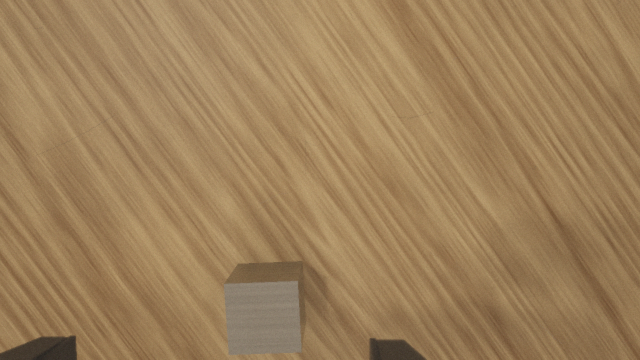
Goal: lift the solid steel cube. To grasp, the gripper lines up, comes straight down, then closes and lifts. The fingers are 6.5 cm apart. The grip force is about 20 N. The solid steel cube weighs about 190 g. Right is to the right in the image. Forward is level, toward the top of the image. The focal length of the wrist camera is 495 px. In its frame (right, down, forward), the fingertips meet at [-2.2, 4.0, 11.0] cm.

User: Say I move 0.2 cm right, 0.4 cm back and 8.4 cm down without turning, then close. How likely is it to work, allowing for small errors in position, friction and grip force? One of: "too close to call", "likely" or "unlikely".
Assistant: unlikely
